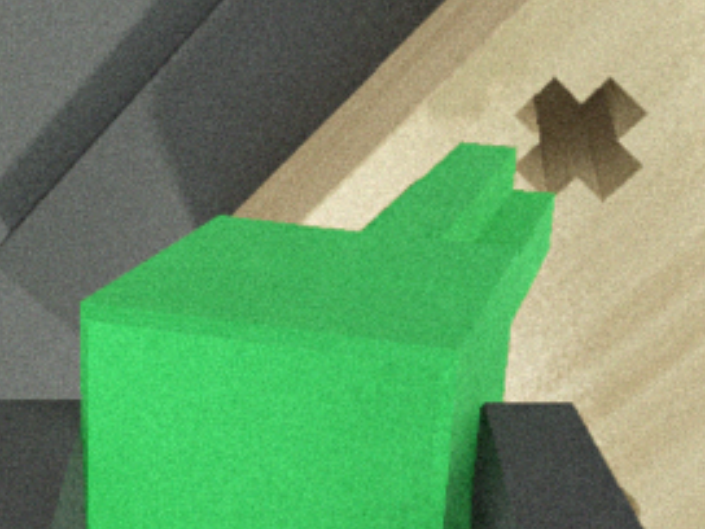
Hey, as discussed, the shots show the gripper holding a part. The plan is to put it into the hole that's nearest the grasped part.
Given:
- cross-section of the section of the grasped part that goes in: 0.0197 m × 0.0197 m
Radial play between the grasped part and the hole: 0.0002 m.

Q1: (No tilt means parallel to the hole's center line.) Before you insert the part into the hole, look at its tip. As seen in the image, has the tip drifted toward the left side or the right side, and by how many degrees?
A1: The right side, 8 degrees

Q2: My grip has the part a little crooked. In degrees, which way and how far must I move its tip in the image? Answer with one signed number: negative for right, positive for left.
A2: 8°

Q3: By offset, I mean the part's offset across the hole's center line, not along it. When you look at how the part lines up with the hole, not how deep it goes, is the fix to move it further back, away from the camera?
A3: No

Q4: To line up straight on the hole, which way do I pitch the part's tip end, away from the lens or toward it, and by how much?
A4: Toward the lens, 11°

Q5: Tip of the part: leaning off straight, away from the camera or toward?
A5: Away

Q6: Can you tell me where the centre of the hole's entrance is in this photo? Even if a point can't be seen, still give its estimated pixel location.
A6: (579, 140)

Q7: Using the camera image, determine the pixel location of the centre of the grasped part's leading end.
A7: (483, 213)

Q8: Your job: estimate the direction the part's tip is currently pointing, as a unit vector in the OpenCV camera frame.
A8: [0.27, -0.31, 0.91]

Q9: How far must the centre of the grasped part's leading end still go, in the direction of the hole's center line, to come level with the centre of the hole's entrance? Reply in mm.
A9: 21.8 mm

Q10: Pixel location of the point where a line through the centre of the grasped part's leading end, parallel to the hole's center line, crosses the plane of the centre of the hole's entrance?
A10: (481, 160)

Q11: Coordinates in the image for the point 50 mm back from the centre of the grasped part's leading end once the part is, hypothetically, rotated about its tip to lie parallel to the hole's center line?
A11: (491, 381)
